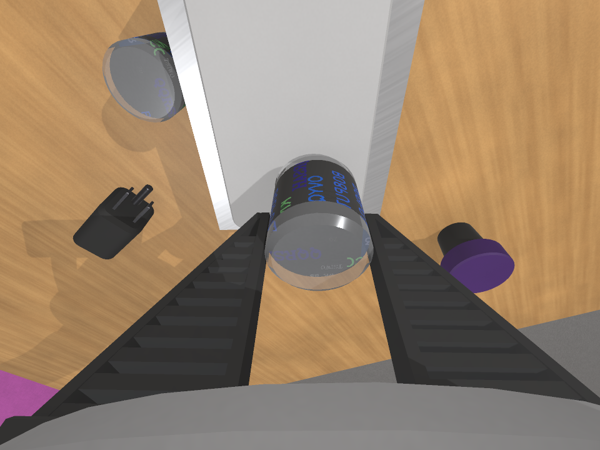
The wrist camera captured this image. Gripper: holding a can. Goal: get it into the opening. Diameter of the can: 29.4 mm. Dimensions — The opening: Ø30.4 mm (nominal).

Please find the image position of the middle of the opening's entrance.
(312,189)
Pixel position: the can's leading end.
(315,190)
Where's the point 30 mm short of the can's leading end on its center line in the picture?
(318,247)
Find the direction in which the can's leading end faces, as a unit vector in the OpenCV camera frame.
[0.02, -0.63, 0.77]
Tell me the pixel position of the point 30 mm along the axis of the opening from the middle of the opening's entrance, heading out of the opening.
(314,240)
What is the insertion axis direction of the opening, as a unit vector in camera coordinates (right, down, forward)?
[0.02, -0.63, 0.77]
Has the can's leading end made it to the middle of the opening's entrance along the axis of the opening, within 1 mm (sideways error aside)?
no
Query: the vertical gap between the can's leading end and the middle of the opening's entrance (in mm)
8 mm
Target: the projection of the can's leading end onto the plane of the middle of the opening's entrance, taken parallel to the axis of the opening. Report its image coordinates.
(314,179)
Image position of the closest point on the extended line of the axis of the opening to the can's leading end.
(313,200)
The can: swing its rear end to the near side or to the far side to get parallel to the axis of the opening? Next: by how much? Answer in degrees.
0°
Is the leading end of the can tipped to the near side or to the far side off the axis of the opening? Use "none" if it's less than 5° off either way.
none
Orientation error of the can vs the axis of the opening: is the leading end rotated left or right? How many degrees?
0°
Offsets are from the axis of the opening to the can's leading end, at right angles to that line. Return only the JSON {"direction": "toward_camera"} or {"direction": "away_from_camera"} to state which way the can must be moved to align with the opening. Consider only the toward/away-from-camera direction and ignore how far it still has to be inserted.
{"direction": "away_from_camera"}
